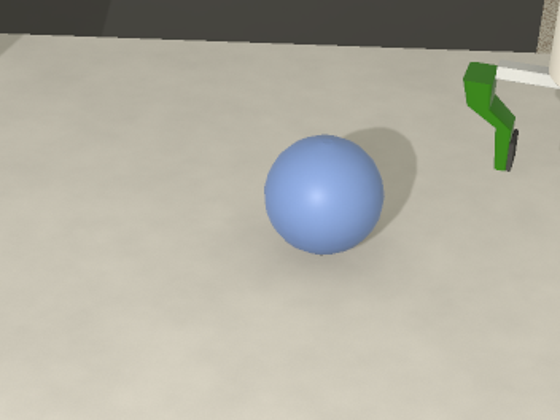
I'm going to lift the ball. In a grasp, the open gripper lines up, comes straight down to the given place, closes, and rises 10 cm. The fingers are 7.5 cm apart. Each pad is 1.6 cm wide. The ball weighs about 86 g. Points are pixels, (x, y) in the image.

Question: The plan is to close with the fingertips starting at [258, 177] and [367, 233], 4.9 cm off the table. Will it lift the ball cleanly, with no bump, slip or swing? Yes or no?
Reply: No
